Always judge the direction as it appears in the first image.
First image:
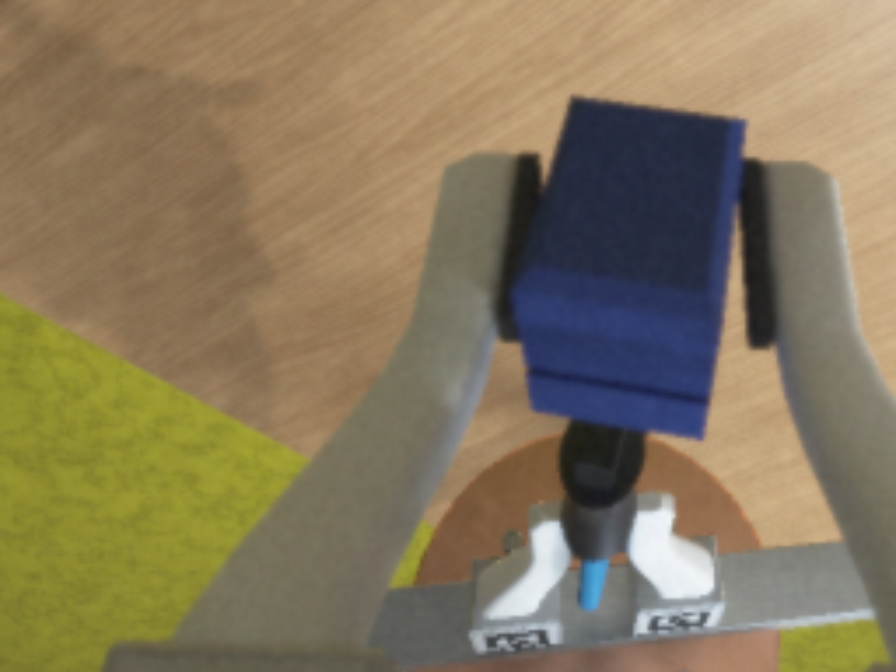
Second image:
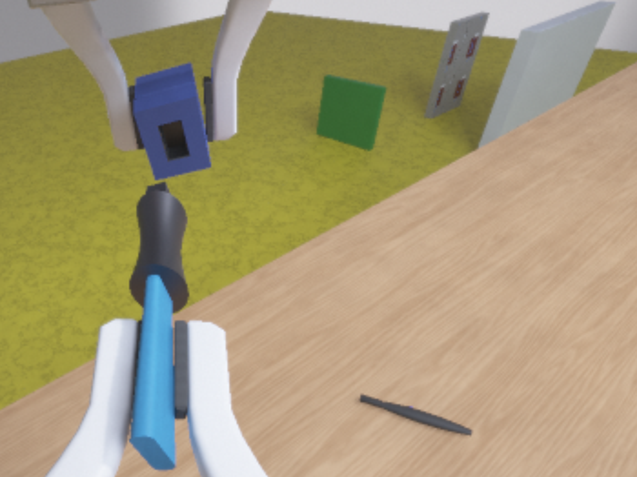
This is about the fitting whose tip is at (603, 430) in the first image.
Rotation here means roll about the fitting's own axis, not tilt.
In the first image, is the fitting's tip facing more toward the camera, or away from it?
Toward
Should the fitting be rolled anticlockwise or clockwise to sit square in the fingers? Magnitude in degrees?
20° anticlockwise
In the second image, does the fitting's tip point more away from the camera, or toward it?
Away
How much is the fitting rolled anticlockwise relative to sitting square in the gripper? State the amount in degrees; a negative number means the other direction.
-20
